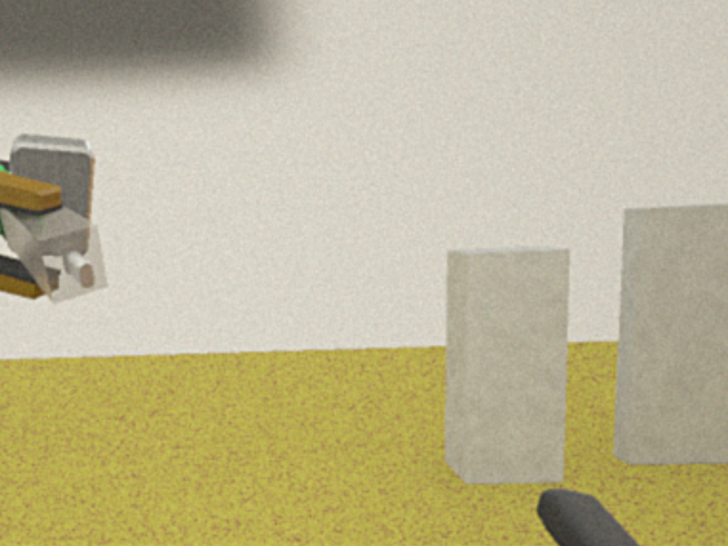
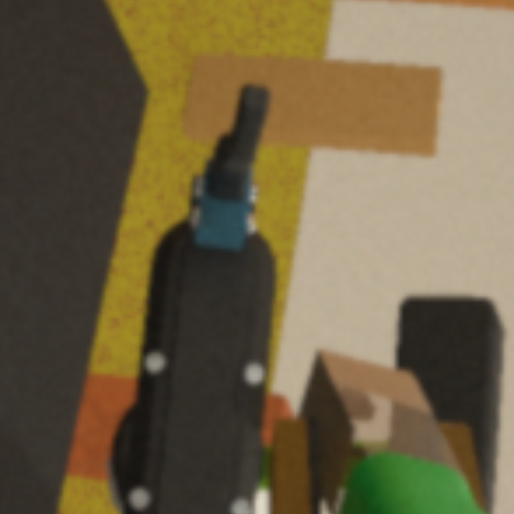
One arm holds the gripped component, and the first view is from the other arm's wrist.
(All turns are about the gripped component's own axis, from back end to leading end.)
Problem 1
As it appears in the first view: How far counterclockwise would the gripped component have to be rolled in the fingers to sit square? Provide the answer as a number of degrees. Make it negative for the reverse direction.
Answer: -13

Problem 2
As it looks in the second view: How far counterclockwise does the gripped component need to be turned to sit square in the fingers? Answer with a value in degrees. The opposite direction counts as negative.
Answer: 13
